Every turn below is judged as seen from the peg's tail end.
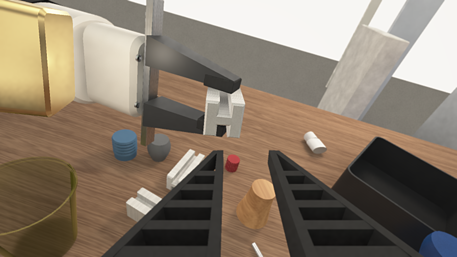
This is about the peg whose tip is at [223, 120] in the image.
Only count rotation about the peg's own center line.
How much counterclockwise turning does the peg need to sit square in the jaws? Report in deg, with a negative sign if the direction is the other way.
5
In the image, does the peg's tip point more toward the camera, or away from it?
toward
